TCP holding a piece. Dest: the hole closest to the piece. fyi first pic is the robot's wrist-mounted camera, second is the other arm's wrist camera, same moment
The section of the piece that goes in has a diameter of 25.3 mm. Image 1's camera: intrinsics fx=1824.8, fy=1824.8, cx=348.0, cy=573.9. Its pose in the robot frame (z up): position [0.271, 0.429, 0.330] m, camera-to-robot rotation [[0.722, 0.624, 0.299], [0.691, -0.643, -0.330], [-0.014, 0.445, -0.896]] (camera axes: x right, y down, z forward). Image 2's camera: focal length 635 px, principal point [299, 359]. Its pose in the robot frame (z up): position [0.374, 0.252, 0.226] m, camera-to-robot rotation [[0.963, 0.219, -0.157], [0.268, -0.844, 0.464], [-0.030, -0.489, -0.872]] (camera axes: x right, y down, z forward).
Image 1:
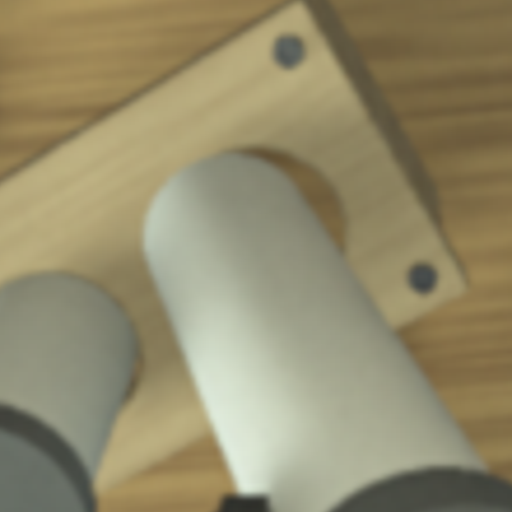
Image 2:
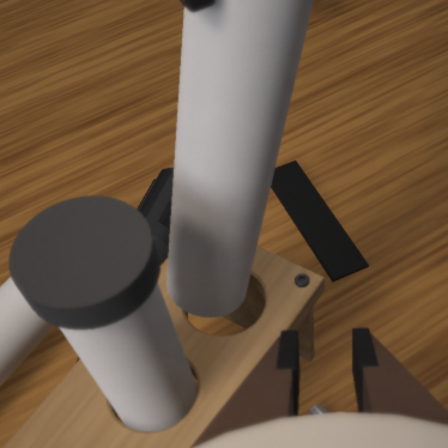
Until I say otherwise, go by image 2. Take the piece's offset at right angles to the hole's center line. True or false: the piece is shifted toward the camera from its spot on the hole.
False
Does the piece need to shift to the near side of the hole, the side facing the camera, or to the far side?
near
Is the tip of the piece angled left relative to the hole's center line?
Yes
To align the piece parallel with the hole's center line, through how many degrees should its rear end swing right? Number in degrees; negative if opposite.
-14.5
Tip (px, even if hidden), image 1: [226, 234]
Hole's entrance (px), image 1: [257, 237]
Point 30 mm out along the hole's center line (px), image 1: [244, 297]
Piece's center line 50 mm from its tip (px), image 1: [294, 361]
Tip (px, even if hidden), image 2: [206, 287]
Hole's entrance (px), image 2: [224, 299]
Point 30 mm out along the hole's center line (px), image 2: [210, 239]
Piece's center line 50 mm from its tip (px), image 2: [224, 164]
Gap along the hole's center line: 6.7 mm
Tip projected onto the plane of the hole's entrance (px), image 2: [209, 299]
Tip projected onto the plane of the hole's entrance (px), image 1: [229, 222]
